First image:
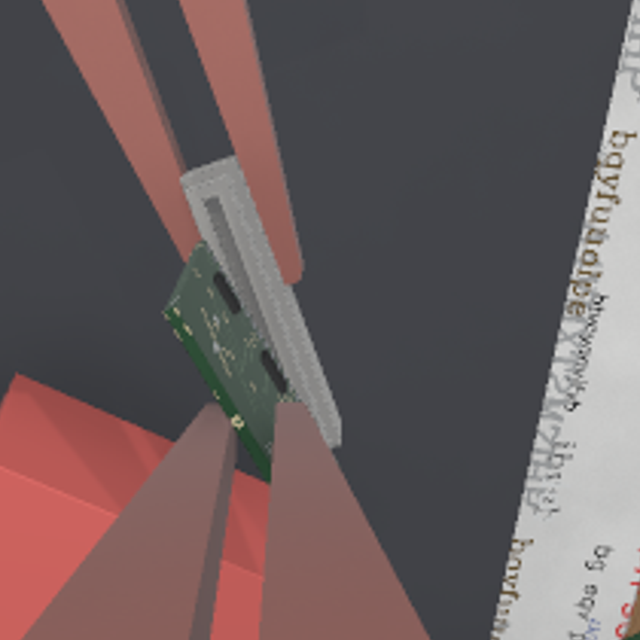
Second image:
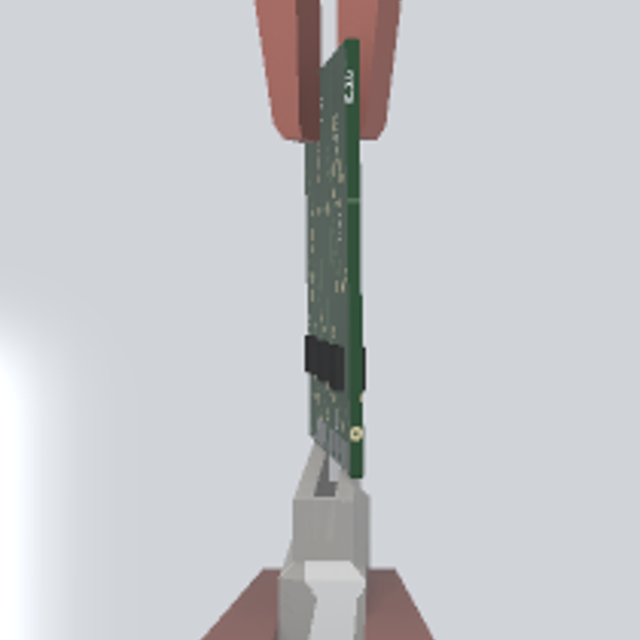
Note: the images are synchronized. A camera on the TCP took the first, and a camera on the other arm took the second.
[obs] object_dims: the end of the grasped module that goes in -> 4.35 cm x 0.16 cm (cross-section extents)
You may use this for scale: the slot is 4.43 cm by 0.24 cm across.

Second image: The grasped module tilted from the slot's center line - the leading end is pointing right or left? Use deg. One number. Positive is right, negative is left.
1

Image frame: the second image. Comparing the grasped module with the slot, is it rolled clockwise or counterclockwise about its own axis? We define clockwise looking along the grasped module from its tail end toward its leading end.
counterclockwise

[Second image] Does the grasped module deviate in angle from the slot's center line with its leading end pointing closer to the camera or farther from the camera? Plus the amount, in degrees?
closer, 1°

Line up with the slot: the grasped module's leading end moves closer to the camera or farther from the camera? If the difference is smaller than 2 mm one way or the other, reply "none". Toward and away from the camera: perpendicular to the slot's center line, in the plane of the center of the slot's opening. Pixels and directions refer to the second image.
closer

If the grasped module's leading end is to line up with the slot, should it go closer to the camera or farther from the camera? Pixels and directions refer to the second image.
closer

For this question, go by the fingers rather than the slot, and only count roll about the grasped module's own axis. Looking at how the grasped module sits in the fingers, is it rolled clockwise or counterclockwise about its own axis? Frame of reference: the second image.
counterclockwise
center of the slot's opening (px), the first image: [259, 326]
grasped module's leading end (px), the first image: [269, 356]
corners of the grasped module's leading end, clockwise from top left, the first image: [197, 244], [205, 239], [339, 464], [330, 468]
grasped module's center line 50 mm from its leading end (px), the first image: [259, 456]
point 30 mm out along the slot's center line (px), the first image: [246, 373]
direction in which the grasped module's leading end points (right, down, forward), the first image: [-0.04, -0.19, 0.98]
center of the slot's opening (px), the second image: [331, 465]
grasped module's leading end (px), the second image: [333, 454]
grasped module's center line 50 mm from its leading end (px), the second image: [328, 72]
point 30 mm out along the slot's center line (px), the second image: [332, 233]
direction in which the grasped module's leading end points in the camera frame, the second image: [0.01, 0.99, 0.14]
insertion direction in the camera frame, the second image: [-0.01, 0.99, 0.15]
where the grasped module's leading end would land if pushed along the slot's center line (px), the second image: [333, 459]
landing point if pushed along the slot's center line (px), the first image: [269, 355]

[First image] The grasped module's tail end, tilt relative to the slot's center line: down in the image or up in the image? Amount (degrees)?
down, 1°
